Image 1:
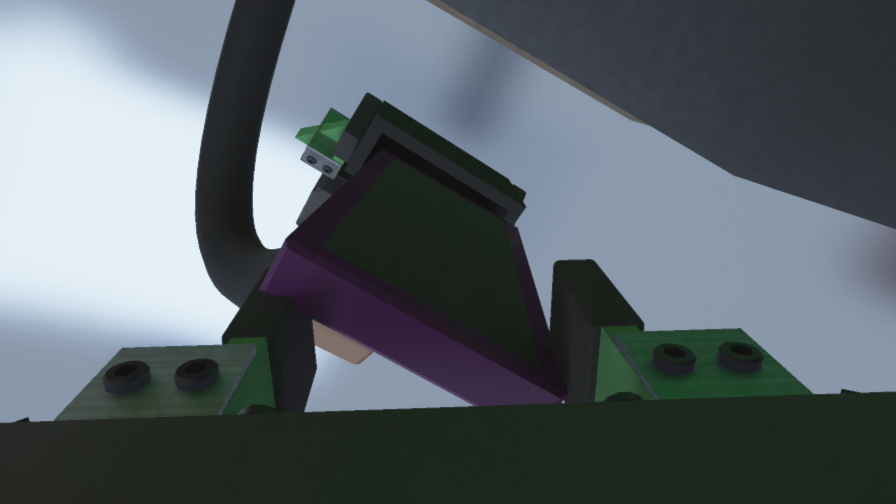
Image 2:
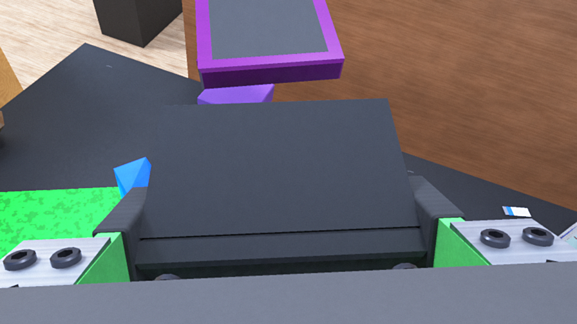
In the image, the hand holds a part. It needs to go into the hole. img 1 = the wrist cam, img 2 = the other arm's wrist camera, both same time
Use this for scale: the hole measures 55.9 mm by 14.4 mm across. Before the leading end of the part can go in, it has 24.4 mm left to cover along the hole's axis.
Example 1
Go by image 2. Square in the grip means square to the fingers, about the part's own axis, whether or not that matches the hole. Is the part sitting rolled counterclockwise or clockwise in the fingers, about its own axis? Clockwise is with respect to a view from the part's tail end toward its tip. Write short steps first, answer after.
Across its tip, its midline runs from (203, 81) to (340, 70)
Square in the fingers, that would run from (208, 52) to (325, 95)
So it's rolled about 31° clockwise
Answer: clockwise
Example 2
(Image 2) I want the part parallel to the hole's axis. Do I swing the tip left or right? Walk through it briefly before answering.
Tip at (273, 76)
30 mm back along its center line: (263, 22)
If it were straight, that would be at (270, 21)
The difference has a component of 7.5 px left
At about 2.49 px/mm, that's 7.5 / 2.49 = 3.0 mm
Its tail end leans asin(3.0 / 30) = 6° that way, so its tip points right
Answer: left
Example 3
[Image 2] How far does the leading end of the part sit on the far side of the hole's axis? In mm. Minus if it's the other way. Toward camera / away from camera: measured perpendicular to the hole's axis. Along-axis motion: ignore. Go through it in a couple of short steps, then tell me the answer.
Image 2: tip at (273, 76), hole at (275, 125)
Image 1: tip at (443, 201), hole at (436, 189)
Let g be the gap along the axis, d the offset away from image 2's camera, and s the offset to the right in image 2
s ≈ -0.1 mm
In image 2 it looks 17.9 mm out along the axis: 0.8 g - 0.6 d = 17.9
In image 1 it looks 1.6 mm across the axis (right is positive): 0.65 d + 0.76 s = 1.6
Solving: g = 24.3 mm, d = 2.6 mm
Answer: +2.6
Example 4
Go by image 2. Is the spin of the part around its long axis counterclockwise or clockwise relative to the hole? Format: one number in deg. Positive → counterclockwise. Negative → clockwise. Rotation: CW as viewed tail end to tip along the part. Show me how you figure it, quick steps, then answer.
Across its tip, its midline runs from (203, 81) to (340, 70)
Matched to the hole, that would run from (203, 83) to (340, 68)
So it's rolled about 2° counterclockwise
Answer: +2
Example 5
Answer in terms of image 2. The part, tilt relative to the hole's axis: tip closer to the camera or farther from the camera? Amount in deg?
0°
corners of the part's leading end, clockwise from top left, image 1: (383, 152), (513, 227), (500, 247), (372, 173)
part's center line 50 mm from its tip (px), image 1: (434, 245)
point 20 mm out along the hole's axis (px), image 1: (438, 203)
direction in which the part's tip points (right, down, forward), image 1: [0.05, -0.29, 0.95]
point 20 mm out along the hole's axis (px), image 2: (273, 79)
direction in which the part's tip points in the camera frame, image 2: [0.15, 0.84, -0.53]
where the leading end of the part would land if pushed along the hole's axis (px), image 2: (275, 130)
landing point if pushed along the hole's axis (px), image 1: (440, 183)
